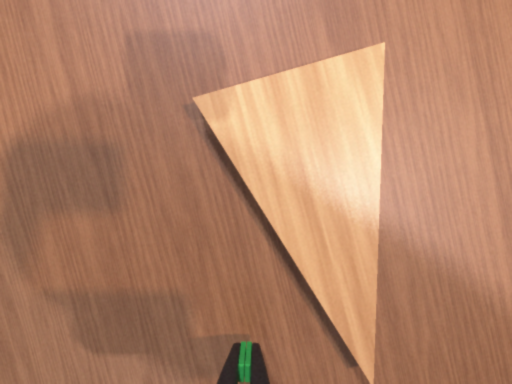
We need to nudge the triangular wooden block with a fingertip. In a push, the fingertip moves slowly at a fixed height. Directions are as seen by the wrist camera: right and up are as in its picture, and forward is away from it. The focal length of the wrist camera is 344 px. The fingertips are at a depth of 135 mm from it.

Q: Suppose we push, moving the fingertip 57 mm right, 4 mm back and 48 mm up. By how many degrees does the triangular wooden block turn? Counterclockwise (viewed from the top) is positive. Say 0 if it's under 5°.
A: 38

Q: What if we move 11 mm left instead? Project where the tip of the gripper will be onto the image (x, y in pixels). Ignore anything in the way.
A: [218, 349]
